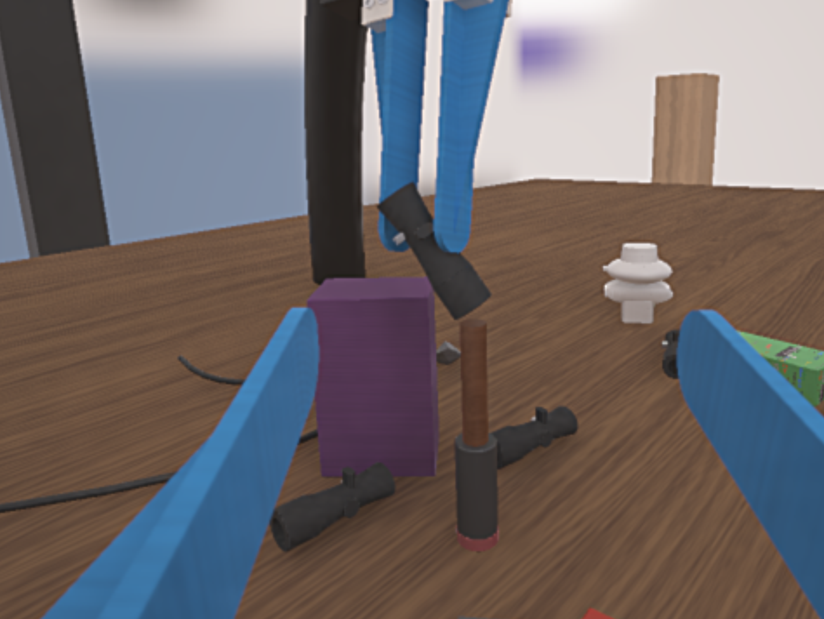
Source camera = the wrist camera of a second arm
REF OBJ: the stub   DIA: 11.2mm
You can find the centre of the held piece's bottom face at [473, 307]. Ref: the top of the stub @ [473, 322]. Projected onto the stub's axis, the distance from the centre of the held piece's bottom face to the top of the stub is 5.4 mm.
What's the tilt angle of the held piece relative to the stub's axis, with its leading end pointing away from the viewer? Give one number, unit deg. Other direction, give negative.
-8

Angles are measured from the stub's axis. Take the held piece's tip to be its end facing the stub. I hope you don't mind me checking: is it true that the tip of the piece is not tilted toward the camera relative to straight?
No

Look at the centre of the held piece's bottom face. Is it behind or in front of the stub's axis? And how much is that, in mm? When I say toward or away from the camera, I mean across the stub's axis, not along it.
Can't tell exactly from this view: somewhere between 1 mm in front and 9 mm behind. I'd look again from closer, or from another side.

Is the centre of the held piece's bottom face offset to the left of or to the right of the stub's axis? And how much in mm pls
0 mm
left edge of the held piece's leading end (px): [454, 319]
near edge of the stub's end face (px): [473, 327]
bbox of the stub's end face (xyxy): [459, 318, 486, 327]
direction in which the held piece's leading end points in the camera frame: [0.57, 0.82, 0.04]
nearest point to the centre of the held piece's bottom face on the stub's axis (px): [472, 310]
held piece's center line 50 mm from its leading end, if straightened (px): [470, 188]
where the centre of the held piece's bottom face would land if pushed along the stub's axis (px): [473, 319]
